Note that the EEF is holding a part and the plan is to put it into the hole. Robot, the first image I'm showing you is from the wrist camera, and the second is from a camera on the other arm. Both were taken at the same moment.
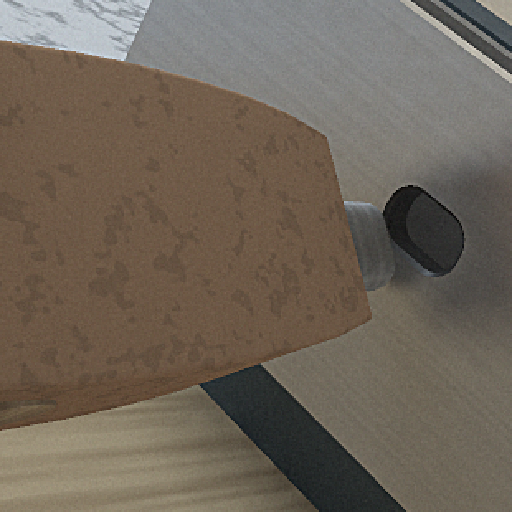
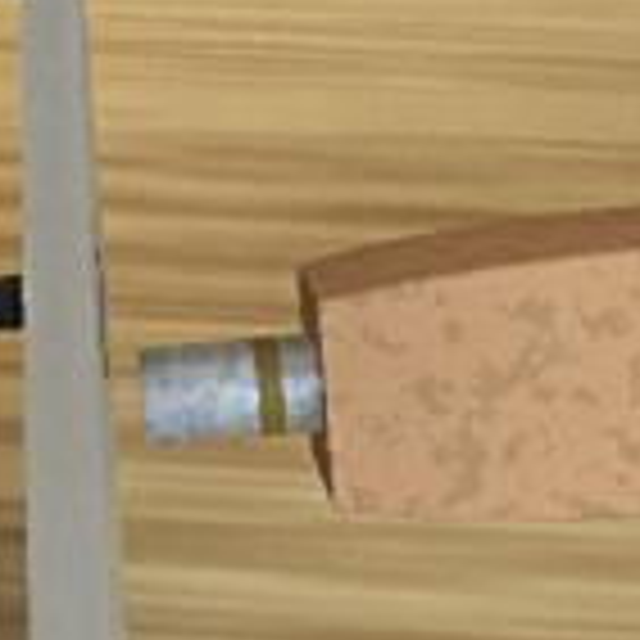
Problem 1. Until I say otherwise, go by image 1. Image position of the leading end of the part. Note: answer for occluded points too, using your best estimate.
(369, 246)

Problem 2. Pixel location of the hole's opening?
(422, 231)

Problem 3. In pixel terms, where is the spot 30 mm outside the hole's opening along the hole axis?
(227, 231)

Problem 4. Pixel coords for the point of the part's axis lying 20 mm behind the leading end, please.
(245, 246)

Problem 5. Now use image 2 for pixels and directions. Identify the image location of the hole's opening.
(102, 316)

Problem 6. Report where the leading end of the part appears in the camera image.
(141, 396)

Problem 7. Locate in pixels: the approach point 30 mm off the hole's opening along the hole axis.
(506, 291)

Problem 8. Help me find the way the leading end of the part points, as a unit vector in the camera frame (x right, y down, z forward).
[-1.00, 0.09, 0.01]

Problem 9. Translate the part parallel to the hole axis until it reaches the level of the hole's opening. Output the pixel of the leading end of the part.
(108, 398)

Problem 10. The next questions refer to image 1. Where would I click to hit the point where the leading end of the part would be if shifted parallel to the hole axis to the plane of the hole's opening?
(382, 246)

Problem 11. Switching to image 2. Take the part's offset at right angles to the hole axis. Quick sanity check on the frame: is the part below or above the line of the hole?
Below

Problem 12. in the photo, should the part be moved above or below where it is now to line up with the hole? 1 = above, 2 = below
1

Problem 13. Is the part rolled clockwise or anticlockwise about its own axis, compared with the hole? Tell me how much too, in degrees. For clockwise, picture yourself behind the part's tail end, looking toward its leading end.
37° clockwise

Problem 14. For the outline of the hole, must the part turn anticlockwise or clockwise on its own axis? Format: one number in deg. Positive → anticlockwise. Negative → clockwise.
+37

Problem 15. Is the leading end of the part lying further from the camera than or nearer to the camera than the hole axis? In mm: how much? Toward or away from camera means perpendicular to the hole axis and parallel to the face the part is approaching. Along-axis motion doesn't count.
1 mm further

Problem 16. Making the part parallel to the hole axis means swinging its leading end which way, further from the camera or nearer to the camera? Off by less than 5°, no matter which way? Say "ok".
ok

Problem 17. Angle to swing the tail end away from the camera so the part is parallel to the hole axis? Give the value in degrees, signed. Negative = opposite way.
+1

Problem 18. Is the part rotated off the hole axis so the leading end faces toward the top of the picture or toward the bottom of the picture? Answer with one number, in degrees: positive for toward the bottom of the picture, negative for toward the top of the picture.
+1

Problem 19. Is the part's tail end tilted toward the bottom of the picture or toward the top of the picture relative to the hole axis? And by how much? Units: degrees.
1° up
